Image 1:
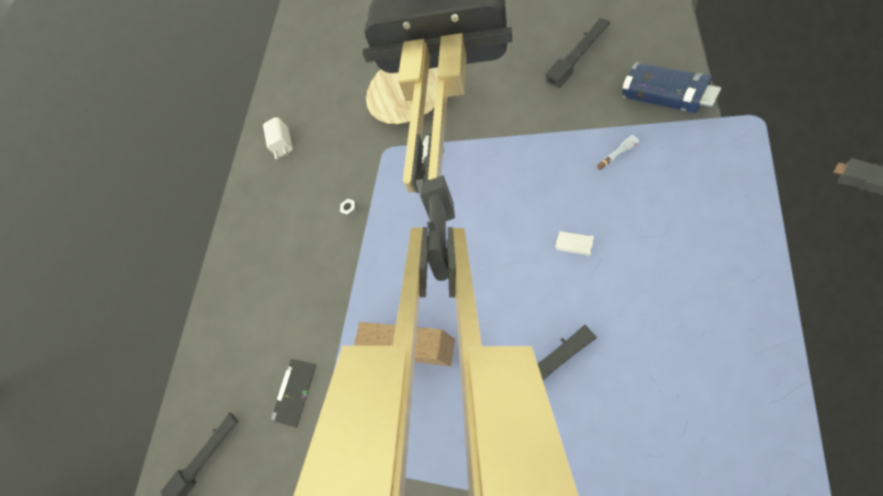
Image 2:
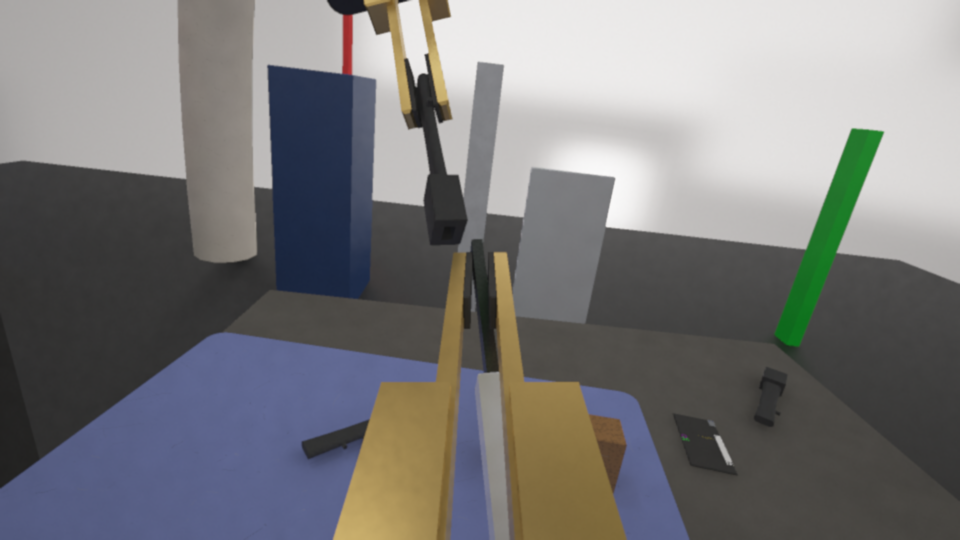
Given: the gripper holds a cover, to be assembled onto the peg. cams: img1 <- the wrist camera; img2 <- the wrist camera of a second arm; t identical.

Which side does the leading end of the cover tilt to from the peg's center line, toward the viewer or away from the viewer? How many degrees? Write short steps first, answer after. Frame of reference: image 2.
Leading end at (448, 233)
50 mm back along its center line: (432, 140)
If it were straight, that would be at (440, 141)
The difference has a component of 2.1 px toward the viewer
At about 1.68 px/mm, that's 2.1 / 1.68 = 1.2 mm
Its rear end leans asin(1.2 / 50) = 1° that way, so its leading end points away from the viewer
=> away, 1°
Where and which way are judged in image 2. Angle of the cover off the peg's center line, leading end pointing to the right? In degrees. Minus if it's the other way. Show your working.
Leading end at (448, 233)
50 mm back along its center line: (432, 140)
If it were straight, that would be at (440, 141)
The difference has a component of 8.1 px to the left
At about 2.24 px/mm, that's 8.1 / 2.24 = 3.6 mm
Its rear end leans asin(3.6 / 50) = 4° that way, so its leading end points to the right
=> 4
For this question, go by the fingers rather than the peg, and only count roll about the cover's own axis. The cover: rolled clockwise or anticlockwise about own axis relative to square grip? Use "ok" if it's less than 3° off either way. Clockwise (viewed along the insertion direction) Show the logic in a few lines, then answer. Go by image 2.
Across its leading end, its midline runs from (432, 233) to (464, 232)
Square in the fingers, that would run from (432, 236) to (464, 229)
So it's rolled about 20° anticlockwise
=> anticlockwise
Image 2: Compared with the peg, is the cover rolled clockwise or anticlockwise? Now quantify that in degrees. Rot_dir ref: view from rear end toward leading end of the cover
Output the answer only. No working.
anticlockwise, 8°
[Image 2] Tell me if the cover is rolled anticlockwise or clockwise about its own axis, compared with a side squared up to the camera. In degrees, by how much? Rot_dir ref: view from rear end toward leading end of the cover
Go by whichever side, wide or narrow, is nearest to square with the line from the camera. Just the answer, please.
anticlockwise, 15°
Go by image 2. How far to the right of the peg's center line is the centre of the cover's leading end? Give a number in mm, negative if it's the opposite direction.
-10.2
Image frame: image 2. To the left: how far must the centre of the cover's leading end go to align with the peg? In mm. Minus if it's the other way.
-10.2
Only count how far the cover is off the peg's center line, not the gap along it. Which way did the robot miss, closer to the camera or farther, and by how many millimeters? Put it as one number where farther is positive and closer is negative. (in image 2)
+1.6 mm
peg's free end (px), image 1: (420, 187)
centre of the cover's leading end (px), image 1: (437, 193)
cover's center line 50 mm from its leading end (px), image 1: (437, 227)
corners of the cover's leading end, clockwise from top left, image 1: (421, 182), (443, 174), (454, 203), (432, 211)
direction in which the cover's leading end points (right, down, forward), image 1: [-0.01, -0.42, 0.91]
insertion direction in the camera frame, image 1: [0.06, -0.45, 0.89]
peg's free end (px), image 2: (476, 245)
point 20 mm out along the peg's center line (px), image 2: (471, 204)
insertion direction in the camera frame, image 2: [0.10, 0.86, -0.50]
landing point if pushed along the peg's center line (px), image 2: (449, 250)
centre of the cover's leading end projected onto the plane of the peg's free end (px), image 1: (438, 188)
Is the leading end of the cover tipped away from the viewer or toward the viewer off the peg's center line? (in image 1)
away
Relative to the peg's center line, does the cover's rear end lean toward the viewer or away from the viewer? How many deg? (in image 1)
toward, 3°
